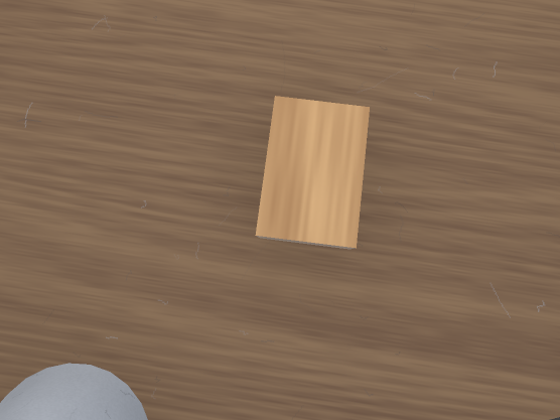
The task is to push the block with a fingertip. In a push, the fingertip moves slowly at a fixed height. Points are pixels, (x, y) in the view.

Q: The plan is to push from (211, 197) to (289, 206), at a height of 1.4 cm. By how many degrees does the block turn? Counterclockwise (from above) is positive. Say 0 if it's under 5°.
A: 31
